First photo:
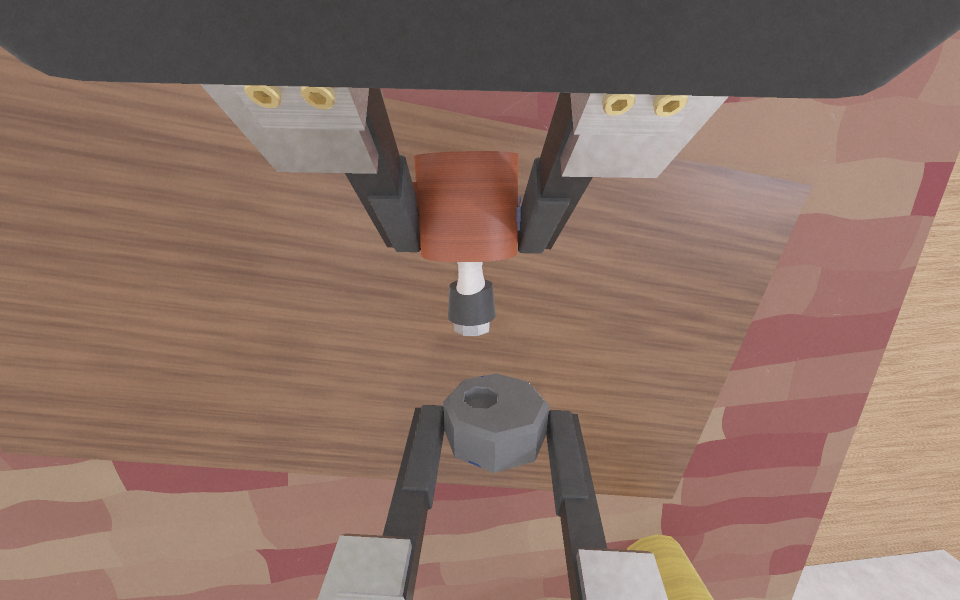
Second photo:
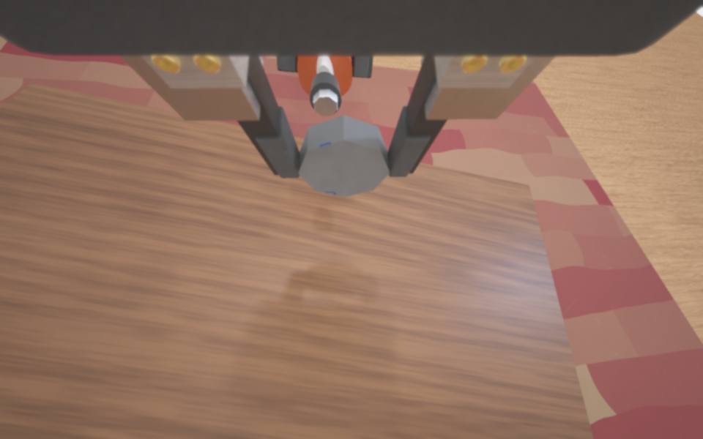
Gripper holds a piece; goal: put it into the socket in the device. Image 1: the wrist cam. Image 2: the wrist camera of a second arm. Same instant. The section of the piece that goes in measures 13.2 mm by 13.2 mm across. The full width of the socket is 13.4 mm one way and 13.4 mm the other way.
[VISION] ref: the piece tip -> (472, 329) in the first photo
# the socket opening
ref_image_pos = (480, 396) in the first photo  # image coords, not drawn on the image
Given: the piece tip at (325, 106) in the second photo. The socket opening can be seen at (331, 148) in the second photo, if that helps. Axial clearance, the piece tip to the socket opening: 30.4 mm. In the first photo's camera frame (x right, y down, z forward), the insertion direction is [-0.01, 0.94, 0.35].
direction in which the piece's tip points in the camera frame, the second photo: [0.06, 0.88, -0.48]
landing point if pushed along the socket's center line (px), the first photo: (472, 396)
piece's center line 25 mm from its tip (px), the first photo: (470, 264)

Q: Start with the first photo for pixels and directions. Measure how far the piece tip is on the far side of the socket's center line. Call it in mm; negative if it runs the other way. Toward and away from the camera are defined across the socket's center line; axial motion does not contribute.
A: 0.3
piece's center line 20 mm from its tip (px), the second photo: (325, 84)
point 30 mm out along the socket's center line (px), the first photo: (481, 330)
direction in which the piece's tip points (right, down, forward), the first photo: [0.02, 0.95, 0.31]

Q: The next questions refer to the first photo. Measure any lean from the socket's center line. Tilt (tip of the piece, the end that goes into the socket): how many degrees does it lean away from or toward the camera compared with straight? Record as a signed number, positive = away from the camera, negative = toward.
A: -3°

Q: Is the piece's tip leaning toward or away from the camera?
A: It's leaning toward the camera.
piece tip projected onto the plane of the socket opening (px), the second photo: (324, 149)

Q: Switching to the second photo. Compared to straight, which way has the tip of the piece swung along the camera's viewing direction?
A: Toward the camera

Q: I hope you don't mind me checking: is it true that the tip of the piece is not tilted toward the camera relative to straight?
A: No

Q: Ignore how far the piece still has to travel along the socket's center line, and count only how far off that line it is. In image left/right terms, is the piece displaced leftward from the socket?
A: Yes

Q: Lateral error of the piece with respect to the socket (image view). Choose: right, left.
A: Left
